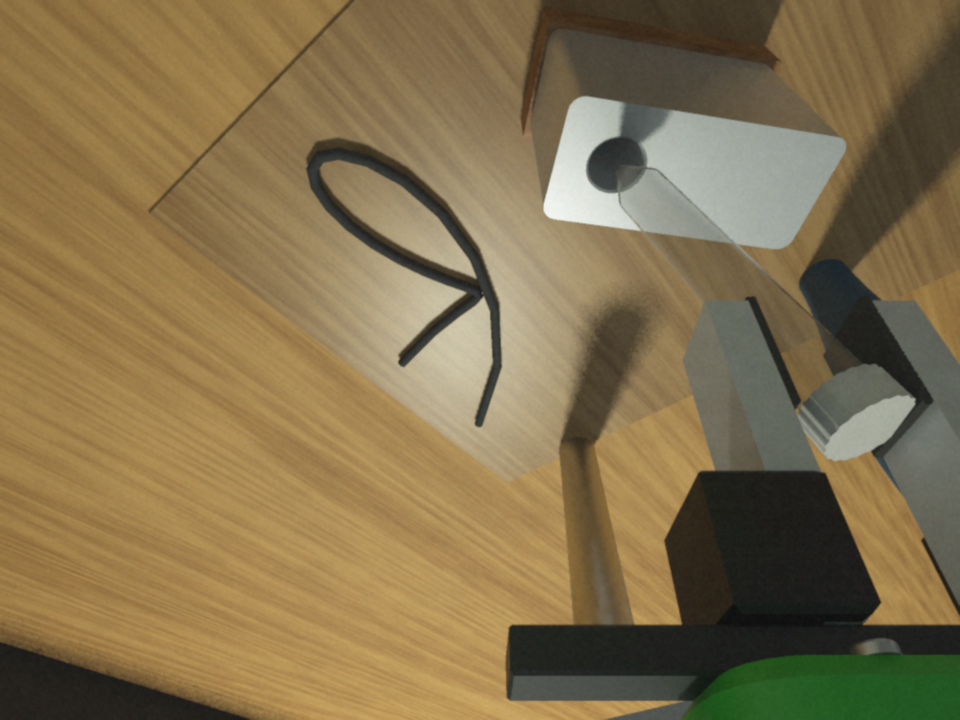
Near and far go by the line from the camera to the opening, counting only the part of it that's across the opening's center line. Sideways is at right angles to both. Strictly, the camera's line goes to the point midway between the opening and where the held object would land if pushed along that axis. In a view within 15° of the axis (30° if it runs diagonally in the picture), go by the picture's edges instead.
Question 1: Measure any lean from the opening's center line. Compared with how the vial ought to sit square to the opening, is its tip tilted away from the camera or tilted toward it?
Toward it
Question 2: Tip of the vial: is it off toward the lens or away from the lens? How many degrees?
Toward the lens, 8°
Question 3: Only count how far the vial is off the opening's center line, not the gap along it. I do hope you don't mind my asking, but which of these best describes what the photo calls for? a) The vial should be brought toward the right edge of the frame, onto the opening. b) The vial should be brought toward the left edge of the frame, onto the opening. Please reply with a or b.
b
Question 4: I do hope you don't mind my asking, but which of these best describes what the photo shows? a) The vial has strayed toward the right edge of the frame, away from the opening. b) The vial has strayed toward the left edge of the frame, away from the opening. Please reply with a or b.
a
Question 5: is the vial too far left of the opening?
no
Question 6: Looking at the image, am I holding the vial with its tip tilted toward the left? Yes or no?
Yes
